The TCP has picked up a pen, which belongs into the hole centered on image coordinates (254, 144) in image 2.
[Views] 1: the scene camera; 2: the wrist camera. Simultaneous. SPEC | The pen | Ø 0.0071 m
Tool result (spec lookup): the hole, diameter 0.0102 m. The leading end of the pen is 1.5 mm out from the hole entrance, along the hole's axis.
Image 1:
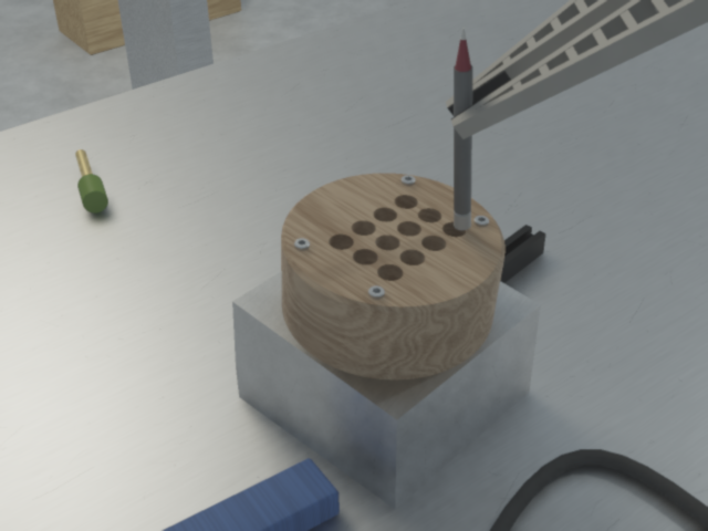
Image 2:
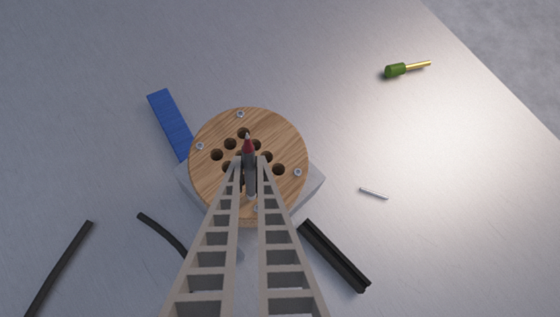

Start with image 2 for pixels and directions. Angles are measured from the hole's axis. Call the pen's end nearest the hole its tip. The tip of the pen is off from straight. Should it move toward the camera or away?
away
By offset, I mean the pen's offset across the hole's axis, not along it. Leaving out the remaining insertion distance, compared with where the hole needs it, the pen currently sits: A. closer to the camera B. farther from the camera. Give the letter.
A
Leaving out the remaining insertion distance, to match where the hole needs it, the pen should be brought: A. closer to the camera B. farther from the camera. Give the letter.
B
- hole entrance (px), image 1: [363, 228]
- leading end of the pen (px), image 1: [462, 226]
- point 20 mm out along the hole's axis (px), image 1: [366, 188]
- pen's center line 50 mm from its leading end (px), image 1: [462, 123]
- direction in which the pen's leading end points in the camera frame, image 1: [0.07, 0.75, 0.65]
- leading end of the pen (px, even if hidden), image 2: [251, 196]
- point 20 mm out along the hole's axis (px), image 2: [254, 134]
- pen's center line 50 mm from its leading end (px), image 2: [249, 167]
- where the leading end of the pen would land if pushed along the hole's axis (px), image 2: [251, 196]
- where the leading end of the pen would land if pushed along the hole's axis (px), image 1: [462, 229]
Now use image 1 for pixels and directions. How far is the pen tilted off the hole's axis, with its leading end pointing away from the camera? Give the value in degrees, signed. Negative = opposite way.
+1.4
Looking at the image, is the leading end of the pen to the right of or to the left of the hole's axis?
right
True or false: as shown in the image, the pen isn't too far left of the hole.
True
